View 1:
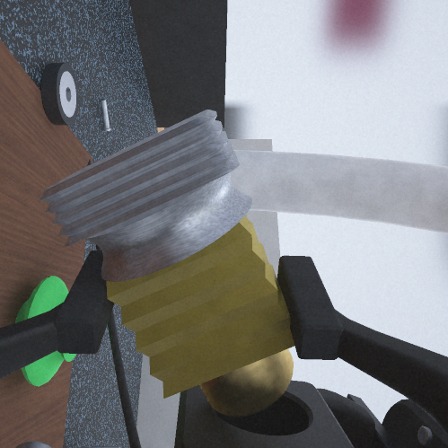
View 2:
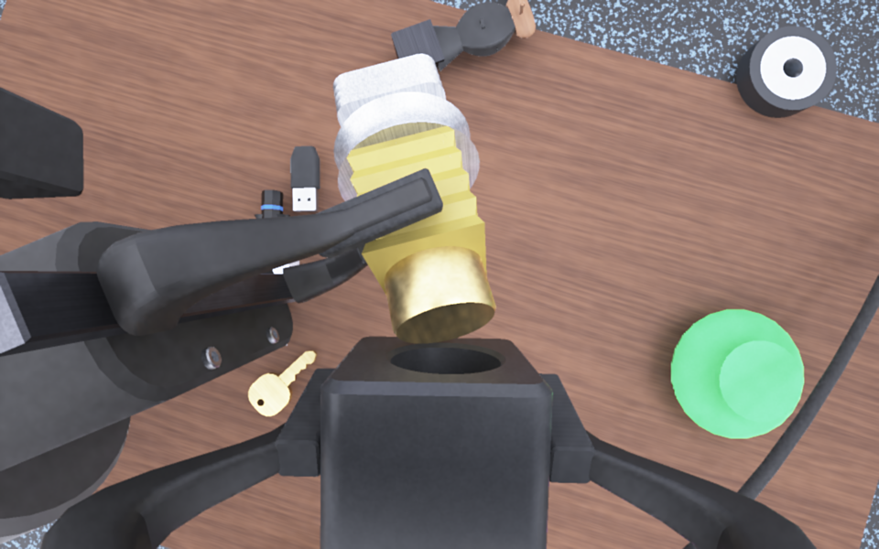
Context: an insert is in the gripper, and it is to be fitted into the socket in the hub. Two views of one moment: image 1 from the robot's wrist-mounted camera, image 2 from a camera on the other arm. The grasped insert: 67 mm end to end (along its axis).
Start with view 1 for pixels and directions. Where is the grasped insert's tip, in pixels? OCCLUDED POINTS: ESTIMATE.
(251, 378)
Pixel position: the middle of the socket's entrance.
(260, 406)
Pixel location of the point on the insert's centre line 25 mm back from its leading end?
(210, 298)
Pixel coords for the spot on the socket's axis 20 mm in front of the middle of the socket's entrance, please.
(267, 327)
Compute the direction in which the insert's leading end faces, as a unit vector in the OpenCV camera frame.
[0.43, 0.89, 0.18]
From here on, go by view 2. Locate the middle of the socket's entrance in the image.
(445, 356)
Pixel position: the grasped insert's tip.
(446, 324)
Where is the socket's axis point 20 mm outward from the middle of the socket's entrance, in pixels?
(447, 266)
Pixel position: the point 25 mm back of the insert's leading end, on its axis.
(424, 235)
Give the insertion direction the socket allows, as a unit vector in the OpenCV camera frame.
[-0.02, 1.00, 0.06]
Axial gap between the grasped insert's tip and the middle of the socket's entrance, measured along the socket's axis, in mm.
7 mm
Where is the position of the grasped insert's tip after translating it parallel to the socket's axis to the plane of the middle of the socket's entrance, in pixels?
(445, 352)
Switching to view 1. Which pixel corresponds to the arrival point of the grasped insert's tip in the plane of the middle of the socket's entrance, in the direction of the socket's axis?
(248, 404)
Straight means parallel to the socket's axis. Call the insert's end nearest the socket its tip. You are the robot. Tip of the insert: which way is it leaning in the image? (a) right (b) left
a
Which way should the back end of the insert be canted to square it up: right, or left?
It should be canted right.
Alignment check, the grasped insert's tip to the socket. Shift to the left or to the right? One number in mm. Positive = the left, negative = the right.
-3
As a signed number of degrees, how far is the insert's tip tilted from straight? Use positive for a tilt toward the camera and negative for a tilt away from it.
-21°
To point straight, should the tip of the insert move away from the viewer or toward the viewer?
toward
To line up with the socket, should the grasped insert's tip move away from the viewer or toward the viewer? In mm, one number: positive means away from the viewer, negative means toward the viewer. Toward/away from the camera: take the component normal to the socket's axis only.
1
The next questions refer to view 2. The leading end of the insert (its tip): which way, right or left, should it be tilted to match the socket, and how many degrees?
Left, 14°
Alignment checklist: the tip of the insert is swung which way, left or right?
right
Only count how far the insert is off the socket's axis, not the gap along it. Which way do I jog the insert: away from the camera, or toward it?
toward
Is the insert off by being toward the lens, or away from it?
Away from the lens, 3 mm.
